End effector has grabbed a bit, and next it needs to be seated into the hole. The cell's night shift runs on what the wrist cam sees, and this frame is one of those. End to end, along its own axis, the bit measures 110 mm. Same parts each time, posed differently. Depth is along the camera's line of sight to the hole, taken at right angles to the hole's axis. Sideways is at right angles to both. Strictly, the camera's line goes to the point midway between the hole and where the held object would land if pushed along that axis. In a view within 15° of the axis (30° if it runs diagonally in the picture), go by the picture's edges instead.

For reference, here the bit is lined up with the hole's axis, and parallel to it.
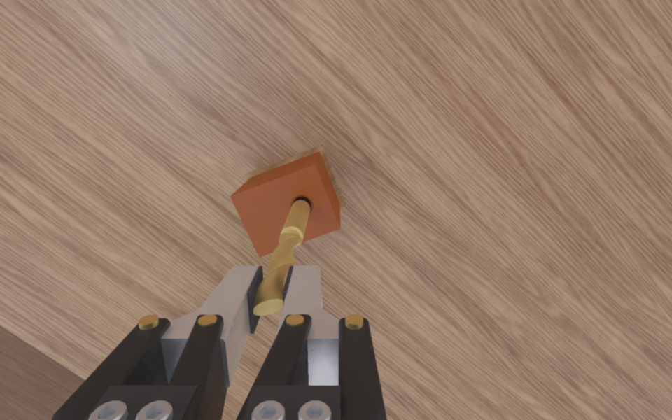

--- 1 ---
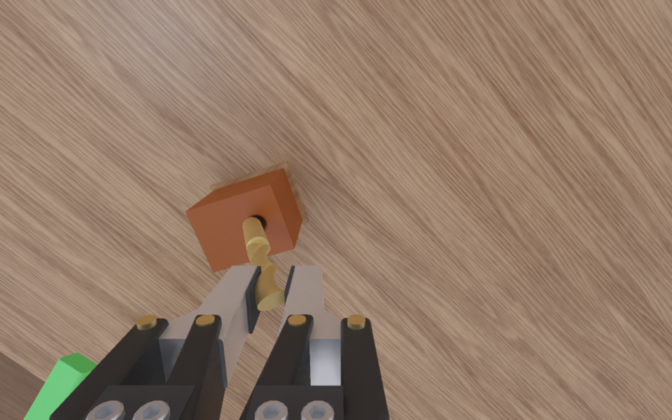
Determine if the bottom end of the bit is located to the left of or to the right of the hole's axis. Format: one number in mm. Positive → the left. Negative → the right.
1.1
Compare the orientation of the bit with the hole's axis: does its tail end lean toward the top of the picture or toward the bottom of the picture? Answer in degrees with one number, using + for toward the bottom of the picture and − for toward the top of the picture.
-6

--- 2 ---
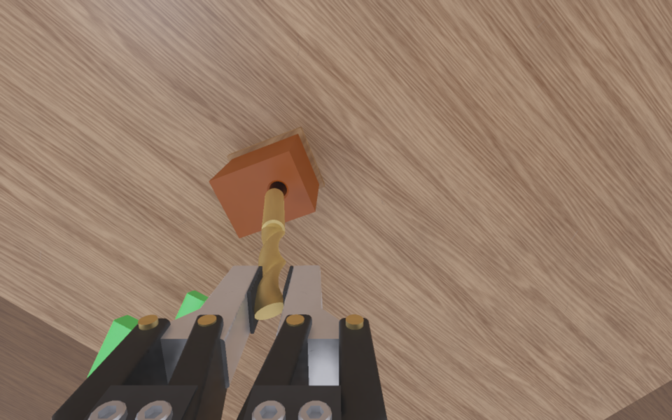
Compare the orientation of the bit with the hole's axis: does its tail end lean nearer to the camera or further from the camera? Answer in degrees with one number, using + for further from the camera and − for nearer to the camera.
-4

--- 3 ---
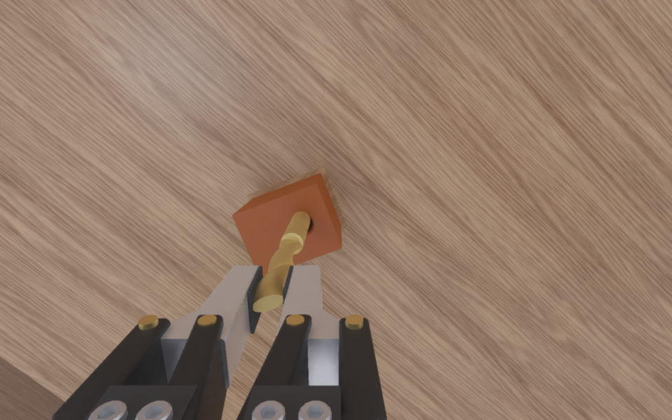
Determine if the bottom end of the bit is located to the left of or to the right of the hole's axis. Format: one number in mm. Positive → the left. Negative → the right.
2.3
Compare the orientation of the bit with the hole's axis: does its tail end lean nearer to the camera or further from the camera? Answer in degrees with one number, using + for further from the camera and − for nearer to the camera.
0

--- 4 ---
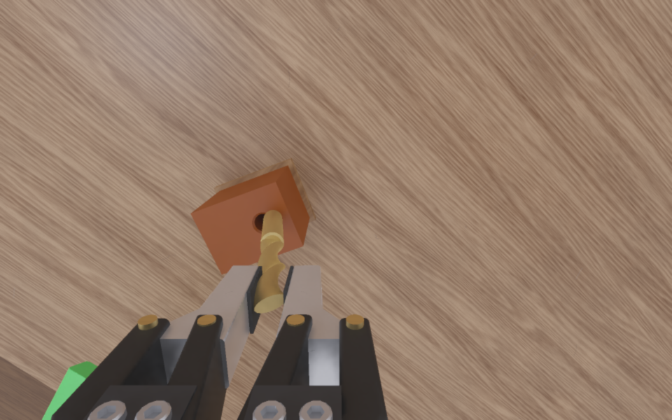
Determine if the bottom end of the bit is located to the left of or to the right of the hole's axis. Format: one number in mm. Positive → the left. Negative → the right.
-3.5
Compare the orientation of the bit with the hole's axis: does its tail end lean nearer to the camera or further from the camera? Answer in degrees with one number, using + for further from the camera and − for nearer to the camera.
-8

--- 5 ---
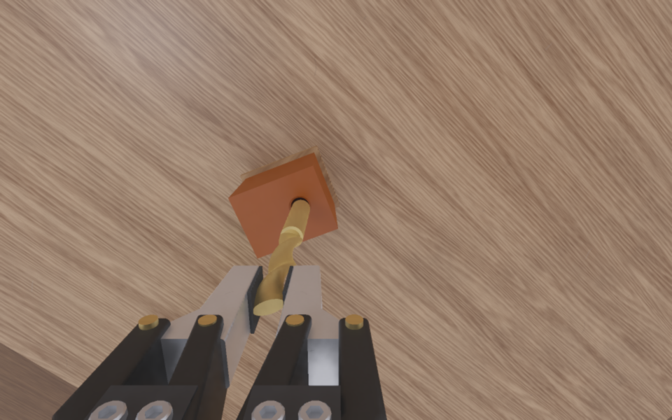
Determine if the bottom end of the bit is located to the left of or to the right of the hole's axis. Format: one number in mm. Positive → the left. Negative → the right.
-0.9

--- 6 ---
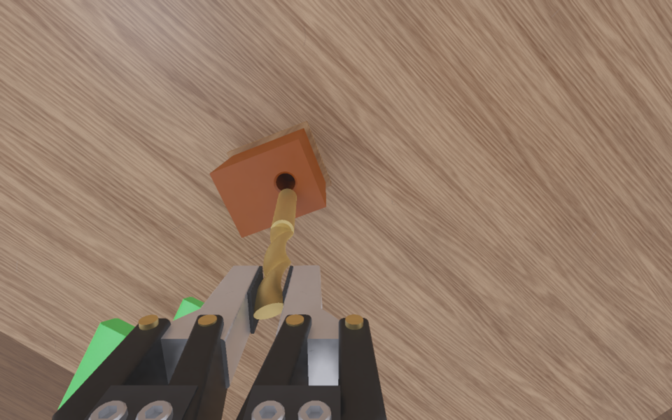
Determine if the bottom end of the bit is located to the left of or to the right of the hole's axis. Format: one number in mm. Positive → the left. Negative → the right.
-4.0
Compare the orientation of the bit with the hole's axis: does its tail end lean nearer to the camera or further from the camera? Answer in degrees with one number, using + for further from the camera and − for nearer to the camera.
1

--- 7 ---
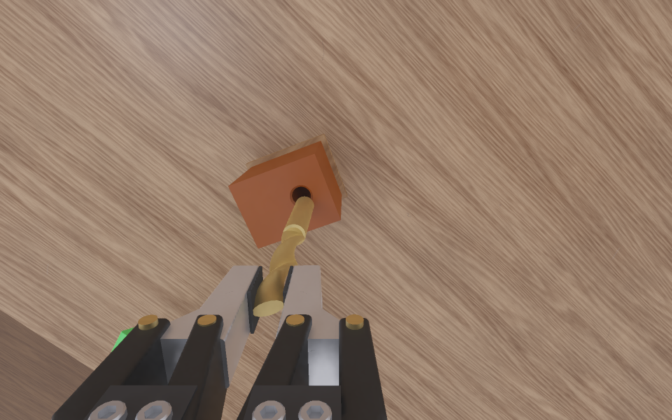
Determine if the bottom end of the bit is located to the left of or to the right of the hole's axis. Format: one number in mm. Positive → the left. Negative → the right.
-3.9
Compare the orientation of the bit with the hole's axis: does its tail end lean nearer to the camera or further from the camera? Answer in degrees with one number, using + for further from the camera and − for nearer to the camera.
0
